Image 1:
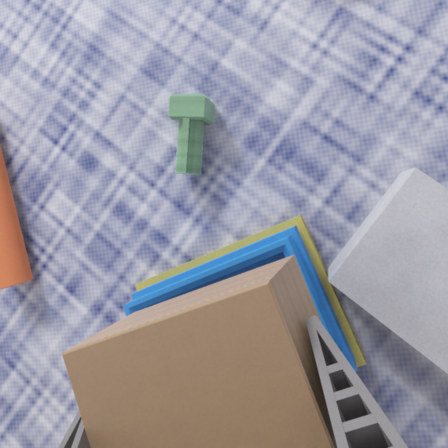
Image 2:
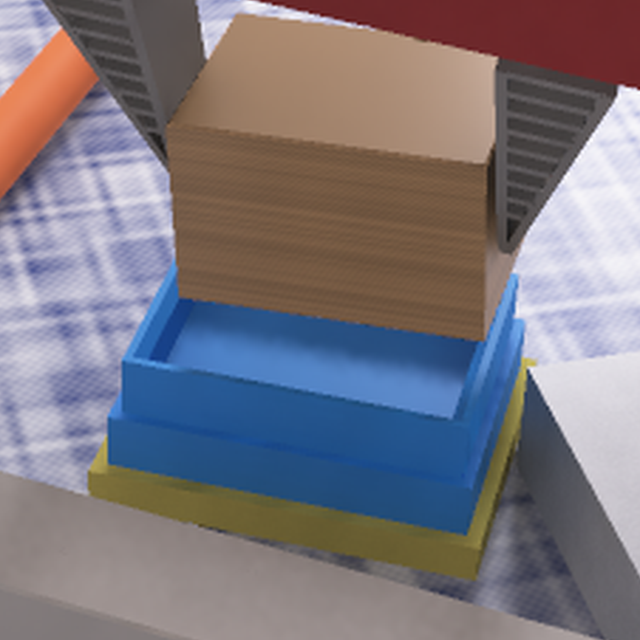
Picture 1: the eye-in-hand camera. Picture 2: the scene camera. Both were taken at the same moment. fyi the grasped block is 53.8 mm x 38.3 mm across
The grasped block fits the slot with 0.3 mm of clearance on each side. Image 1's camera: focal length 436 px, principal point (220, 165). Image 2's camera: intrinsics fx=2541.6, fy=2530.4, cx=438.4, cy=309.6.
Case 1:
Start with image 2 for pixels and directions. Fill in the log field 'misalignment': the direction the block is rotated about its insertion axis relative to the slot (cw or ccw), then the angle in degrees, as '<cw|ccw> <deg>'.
cw 2
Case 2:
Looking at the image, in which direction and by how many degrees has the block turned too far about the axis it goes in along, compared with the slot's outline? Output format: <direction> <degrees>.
clockwise 2
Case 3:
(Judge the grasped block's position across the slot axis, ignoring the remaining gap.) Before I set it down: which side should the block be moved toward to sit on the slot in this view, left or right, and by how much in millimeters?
Left, 5.2 millimeters
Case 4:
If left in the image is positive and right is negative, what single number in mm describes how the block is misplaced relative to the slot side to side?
-5.2 mm
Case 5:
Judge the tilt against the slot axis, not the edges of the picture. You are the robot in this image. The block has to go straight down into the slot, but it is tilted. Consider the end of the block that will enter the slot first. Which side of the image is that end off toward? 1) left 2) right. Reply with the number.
2
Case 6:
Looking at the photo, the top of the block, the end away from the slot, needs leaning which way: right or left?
right
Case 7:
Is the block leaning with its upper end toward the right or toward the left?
Its upper end is leaning toward the left.
